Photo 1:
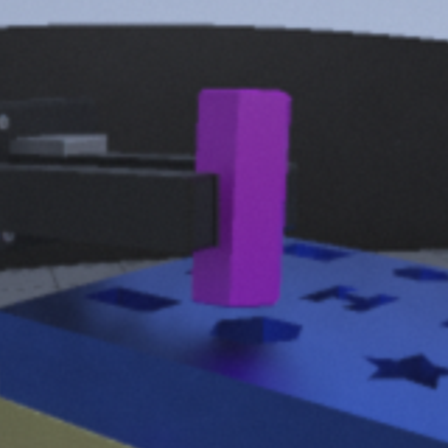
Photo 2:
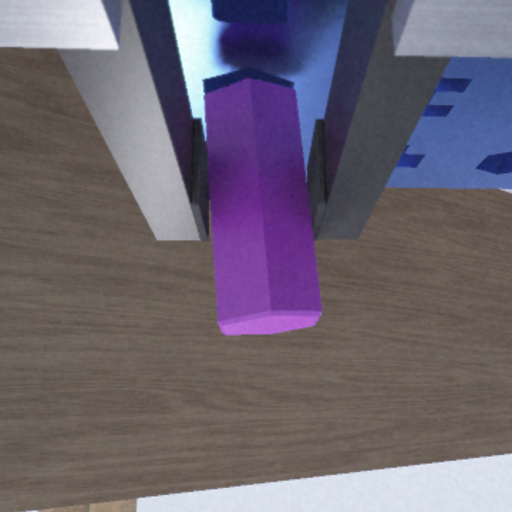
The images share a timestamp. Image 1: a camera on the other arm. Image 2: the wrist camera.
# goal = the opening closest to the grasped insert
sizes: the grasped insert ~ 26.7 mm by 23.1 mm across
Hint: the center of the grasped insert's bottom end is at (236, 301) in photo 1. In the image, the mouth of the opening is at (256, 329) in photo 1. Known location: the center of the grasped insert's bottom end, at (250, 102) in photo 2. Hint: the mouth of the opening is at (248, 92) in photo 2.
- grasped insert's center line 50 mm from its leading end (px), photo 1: (244, 121)
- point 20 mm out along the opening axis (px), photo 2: (247, 161)
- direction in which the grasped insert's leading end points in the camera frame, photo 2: [-0.11, -0.93, 0.34]
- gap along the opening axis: 7 mm
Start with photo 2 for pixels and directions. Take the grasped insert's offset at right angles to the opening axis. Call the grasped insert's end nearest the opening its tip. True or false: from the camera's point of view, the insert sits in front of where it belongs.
True
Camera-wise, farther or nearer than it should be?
Nearer
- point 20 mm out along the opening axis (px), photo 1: (258, 259)
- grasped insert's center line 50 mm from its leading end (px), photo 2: (267, 290)
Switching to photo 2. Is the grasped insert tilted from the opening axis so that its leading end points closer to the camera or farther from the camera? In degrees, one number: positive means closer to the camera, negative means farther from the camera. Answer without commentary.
-3.2
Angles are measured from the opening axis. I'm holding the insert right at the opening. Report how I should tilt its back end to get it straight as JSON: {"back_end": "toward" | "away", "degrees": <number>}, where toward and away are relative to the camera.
{"back_end": "away", "degrees": 3.2}
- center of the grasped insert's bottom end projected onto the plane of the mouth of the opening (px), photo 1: (236, 324)
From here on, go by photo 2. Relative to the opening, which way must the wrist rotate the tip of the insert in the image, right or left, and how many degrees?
Right, 4.9 degrees
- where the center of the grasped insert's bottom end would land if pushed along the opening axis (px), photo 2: (250, 79)
